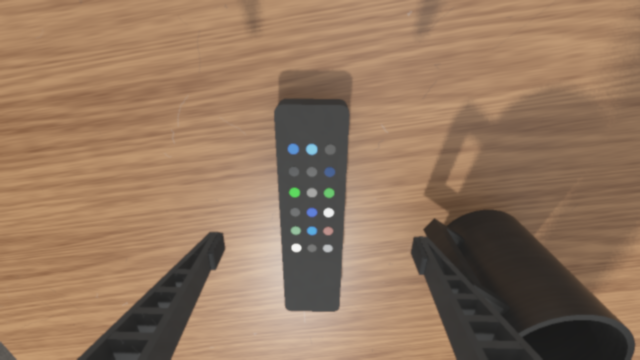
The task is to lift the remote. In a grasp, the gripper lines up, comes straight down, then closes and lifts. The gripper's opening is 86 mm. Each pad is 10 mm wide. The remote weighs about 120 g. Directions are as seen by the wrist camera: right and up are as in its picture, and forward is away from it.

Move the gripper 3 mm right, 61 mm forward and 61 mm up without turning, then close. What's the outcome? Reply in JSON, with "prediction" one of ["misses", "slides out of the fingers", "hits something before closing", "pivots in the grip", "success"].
{"prediction": "success"}

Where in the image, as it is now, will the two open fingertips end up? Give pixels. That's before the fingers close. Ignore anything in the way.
(257, 130) and (388, 133)
